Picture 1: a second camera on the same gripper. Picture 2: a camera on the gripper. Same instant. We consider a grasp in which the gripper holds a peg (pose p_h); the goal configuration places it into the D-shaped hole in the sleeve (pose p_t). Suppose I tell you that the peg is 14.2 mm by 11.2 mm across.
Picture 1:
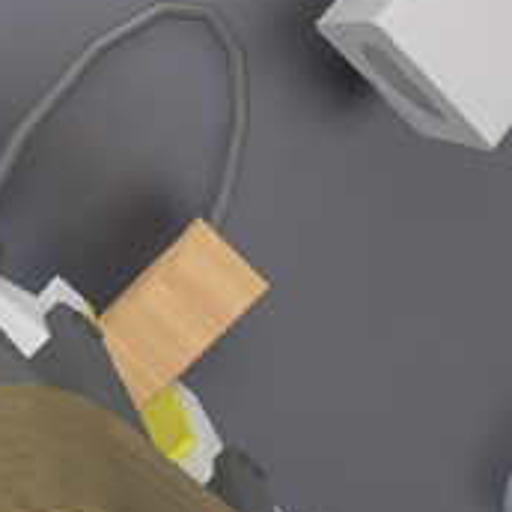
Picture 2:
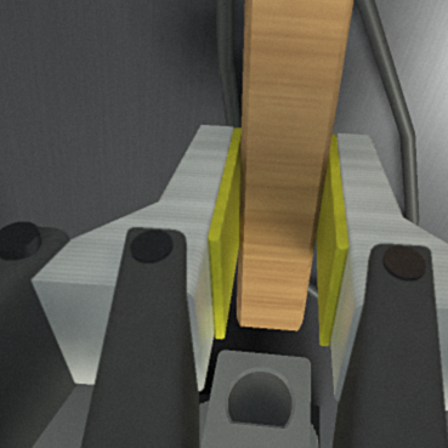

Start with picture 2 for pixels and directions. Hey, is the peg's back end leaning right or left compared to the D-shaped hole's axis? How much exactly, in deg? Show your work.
Tip at (270,311)
50 mm back along its center line: (289,99)
If it were straight, that would be at (281,104)
The difference has a component of 8.3 px right
At about 6.72 px/mm, that's 8.3 / 6.72 = 1.2 mm
Its back end leans asin(1.2 / 50) = 1° that way, so its tip points left
So: Right, 1°
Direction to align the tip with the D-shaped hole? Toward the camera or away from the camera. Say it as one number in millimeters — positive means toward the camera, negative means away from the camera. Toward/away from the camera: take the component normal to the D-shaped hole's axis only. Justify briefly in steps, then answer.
Picture 2: tip at (270,311), D-shaped hole at (260,401)
Picture 1: tip at (234,252), D-shaped hole at (399,84)
Let g be the gap along the axis, d the offset away from picture 2's camera, and s the offset to the right in picture 2
s ≈ 1.3 mm
In picture 2 it looks 16.7 mm out along the axis: 0.43 g + 0.9 d - 0.01 s = 16.7
In picture 1 it looks 32.8 mm out along the axis: 0.97 g + 0.23 d - 0.07 s = 32.8
Solving: g = 33.3 mm, d = 2.7 mm
So: +2.7
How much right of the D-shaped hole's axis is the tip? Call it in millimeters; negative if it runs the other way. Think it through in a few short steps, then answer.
Tip at (270,311), D-shaped hole at (260,401)
Gap along the axis ≈ 33.3 mm
Pushed straight in, it lands at (265,390)
Its miss has a component of 5.2 px right
Scale that way ≈ 3.94 px/mm
Offset = 5.2 / 3.94 = 1.3 mm
So: +1.3
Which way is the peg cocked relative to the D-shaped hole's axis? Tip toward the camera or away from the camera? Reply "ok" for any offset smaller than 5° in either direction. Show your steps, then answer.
If it were straight, the peg would be seen about 35° from end-on
It's seen about 37° from end-on
Its back end leans 37 - 35 = 2° away from the camera, so its tip points toward the camera
So: ok
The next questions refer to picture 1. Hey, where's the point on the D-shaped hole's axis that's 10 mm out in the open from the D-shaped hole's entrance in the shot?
(355,137)
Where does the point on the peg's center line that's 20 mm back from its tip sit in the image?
(134,350)
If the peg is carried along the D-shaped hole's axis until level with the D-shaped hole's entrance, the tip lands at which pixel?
(387,77)
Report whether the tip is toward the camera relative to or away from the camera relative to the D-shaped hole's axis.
Away
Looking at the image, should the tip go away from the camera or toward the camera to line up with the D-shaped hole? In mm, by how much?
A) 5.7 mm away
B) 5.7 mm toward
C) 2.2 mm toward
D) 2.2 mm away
C
